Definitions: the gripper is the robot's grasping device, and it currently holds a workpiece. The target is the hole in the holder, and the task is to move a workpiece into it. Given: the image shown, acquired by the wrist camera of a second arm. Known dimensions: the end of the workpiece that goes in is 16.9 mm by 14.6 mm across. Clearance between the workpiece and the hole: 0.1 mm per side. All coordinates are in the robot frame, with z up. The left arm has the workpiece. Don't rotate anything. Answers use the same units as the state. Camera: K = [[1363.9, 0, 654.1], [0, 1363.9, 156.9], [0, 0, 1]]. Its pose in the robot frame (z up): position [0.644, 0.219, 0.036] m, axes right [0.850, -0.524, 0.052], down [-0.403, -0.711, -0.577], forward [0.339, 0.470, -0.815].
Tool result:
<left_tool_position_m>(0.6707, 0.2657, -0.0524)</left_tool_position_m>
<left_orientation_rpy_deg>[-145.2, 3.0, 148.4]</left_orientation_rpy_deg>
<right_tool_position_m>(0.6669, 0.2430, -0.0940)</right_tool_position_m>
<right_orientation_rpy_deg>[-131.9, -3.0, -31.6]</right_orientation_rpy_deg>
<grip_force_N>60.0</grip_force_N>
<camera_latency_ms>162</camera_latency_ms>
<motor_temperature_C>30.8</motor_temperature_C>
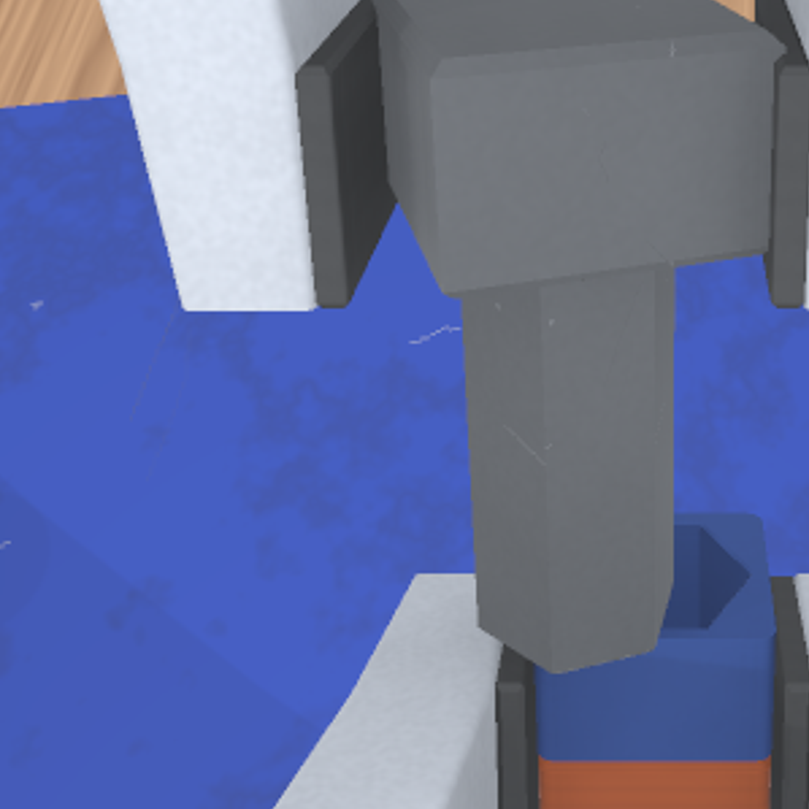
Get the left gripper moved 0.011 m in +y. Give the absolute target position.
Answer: (0.6707, 0.2767, -0.0524)

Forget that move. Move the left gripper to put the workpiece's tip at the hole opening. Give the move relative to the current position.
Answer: (0.0085, 0.0011, -0.0051)
